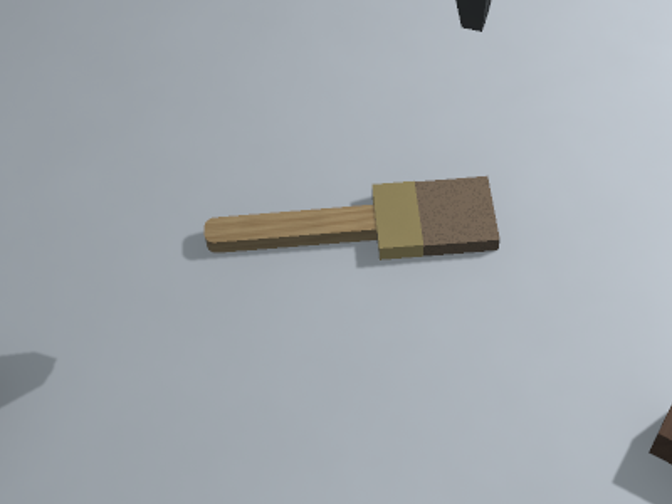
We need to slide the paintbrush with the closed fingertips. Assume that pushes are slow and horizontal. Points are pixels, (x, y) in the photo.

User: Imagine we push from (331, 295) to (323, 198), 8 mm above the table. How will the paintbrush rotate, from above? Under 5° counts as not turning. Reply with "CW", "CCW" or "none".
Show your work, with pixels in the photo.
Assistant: In the photo, it goes mostly up.
The center of mass is at (377, 221).
The push's line passes left of the center of mass.
Pushing up, left of the center of mass, turns it clockwise.
Answer: CW
